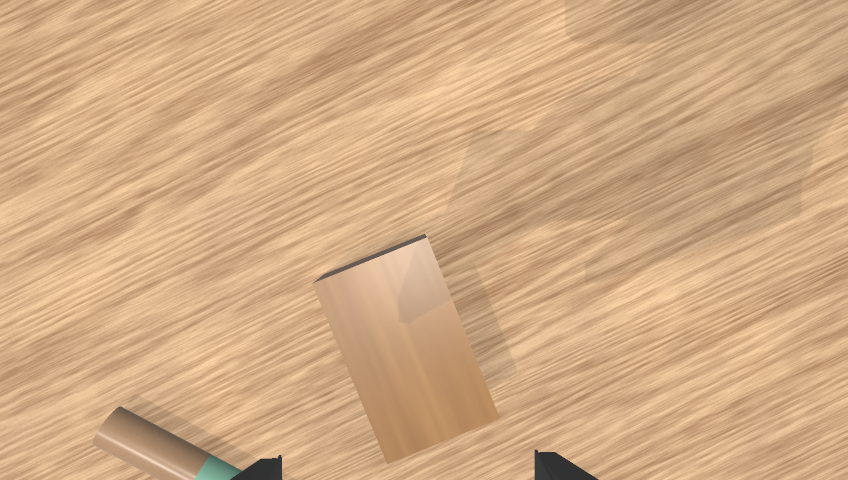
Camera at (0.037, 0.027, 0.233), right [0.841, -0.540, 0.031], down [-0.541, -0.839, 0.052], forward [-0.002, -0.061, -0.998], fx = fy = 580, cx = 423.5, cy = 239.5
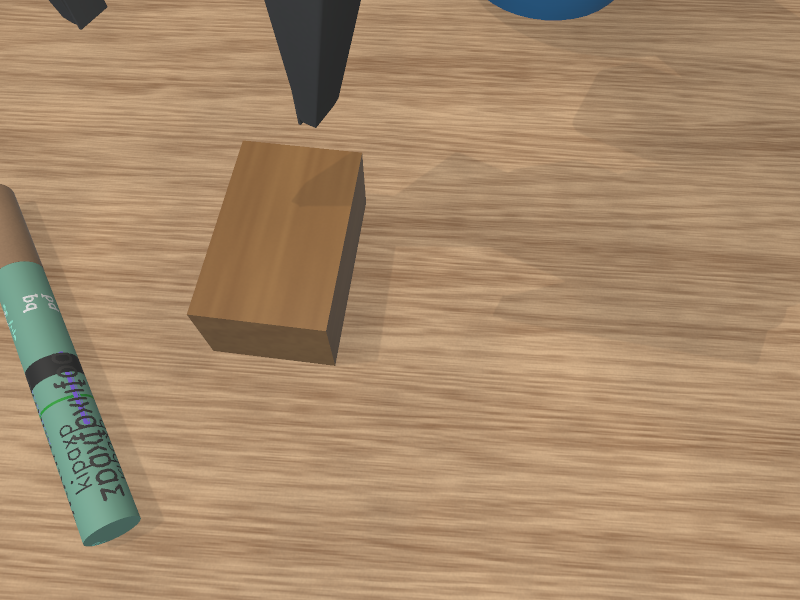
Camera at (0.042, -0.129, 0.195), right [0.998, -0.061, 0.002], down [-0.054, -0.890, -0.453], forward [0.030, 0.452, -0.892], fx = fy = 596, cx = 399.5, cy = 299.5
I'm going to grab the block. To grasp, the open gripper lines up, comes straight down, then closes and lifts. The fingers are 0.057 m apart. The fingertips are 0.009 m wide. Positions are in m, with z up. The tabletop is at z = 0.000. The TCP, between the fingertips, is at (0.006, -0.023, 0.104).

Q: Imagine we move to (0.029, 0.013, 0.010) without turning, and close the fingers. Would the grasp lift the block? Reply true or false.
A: false
